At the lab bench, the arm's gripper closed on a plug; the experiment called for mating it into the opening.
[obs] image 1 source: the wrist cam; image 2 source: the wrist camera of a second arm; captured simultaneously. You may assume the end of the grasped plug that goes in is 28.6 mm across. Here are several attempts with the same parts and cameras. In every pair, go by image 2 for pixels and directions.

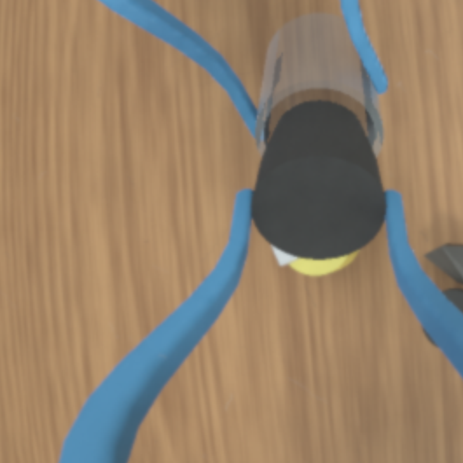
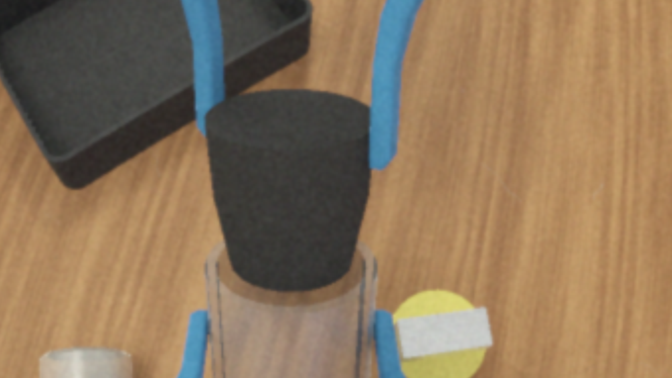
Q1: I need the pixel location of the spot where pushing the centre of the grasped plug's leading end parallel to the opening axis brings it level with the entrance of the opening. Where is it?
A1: (291, 263)

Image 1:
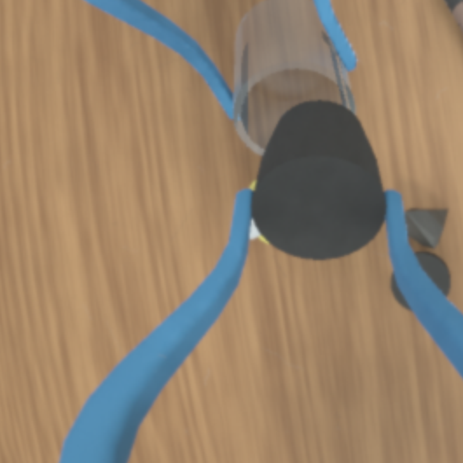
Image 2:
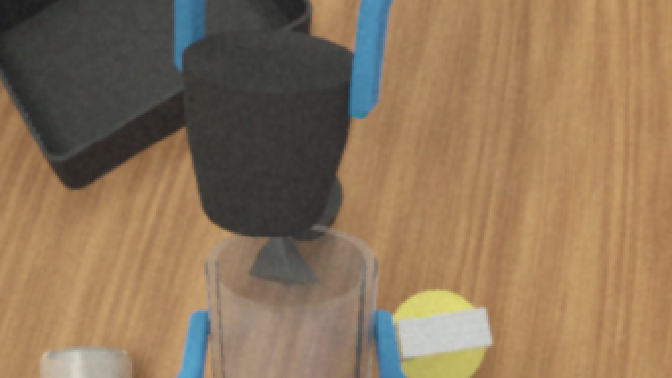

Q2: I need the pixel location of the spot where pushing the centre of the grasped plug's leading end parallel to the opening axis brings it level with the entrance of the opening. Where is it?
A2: (264, 257)

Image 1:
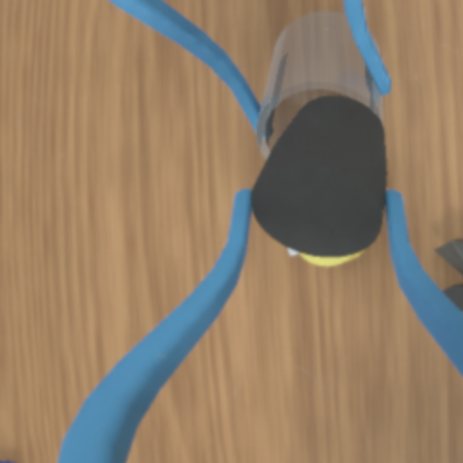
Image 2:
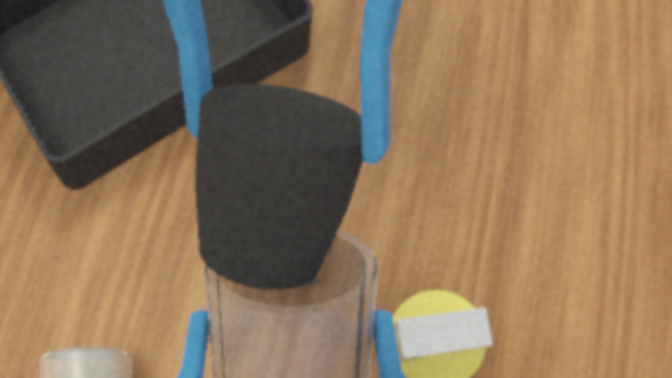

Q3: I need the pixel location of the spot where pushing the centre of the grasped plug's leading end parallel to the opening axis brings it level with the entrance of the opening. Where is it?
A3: (260, 265)

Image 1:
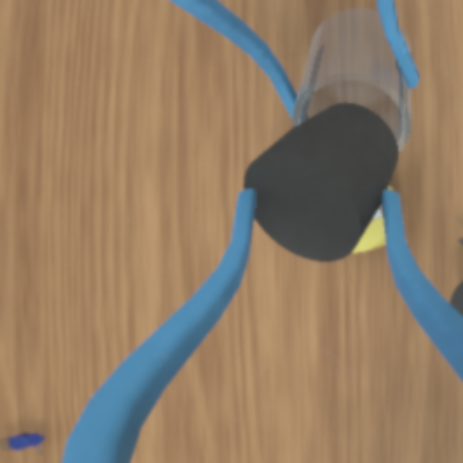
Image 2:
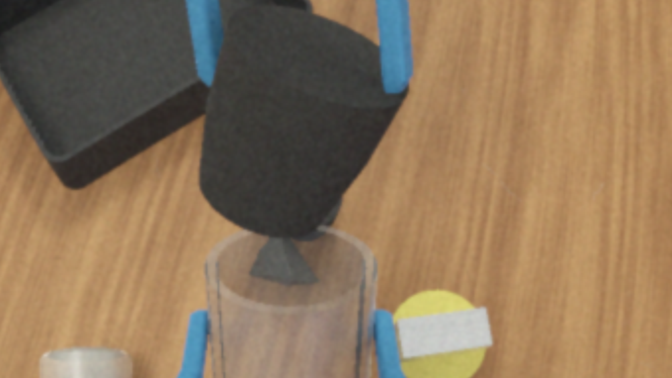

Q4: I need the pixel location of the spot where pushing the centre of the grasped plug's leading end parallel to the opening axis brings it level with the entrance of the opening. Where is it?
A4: (264, 277)
